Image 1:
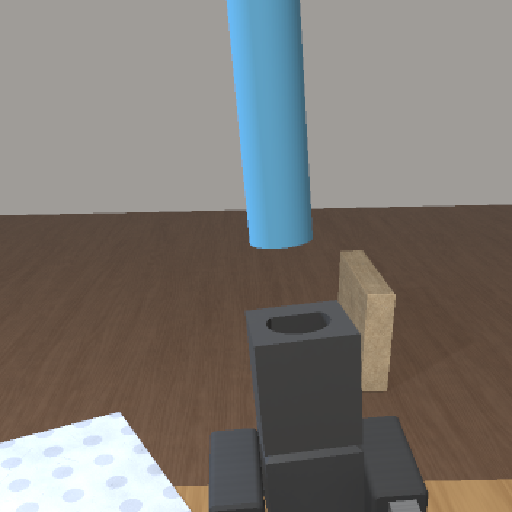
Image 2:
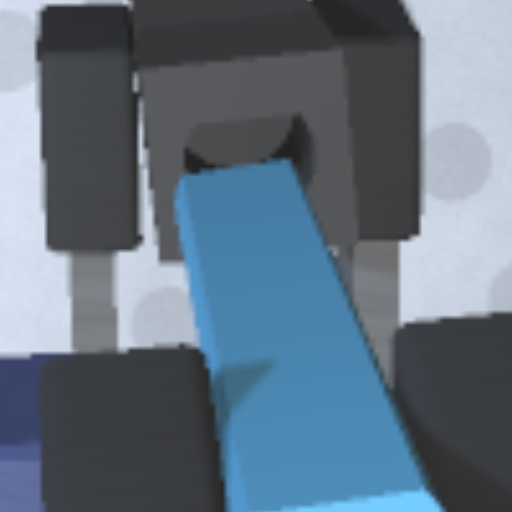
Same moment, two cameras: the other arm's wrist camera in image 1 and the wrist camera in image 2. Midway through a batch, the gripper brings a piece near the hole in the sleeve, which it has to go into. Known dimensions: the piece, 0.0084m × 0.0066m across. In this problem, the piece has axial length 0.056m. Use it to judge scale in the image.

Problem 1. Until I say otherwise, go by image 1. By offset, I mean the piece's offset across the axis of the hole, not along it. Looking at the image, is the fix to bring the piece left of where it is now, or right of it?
The fix is to bring it right.

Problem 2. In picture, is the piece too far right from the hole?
No

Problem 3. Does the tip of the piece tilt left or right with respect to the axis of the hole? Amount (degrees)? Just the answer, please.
0.0 degrees

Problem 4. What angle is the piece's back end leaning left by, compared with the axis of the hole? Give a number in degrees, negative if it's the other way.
0.0

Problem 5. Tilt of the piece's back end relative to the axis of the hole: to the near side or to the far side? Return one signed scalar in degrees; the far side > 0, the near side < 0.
0.0

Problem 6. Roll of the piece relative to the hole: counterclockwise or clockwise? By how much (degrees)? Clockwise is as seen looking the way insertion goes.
counterclockwise, 3.0 degrees

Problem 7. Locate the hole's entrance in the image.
[298, 321]

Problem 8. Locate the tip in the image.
[281, 240]

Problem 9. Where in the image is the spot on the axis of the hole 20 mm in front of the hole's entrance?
[288, 176]

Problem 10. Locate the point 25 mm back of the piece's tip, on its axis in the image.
[265, 30]

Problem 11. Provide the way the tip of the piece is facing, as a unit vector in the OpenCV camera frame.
[0.10, 0.91, 0.40]

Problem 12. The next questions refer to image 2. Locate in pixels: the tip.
[240, 203]

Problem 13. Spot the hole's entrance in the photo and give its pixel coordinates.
[250, 157]

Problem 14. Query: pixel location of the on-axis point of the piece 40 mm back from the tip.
[304, 420]

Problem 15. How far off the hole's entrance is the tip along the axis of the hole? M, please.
0.012 m

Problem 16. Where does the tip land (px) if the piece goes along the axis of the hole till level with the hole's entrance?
[227, 160]

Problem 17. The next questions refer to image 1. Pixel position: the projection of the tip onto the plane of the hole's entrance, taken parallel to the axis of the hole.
[287, 322]
